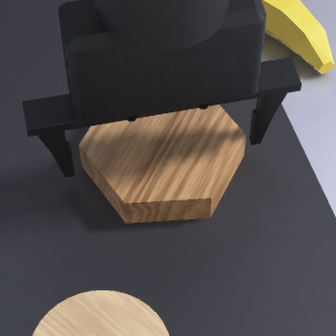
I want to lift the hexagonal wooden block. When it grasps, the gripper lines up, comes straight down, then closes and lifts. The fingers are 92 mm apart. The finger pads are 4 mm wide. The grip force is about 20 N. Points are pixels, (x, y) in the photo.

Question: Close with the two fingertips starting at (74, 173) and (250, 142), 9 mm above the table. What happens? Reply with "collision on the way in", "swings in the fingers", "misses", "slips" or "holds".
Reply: holds
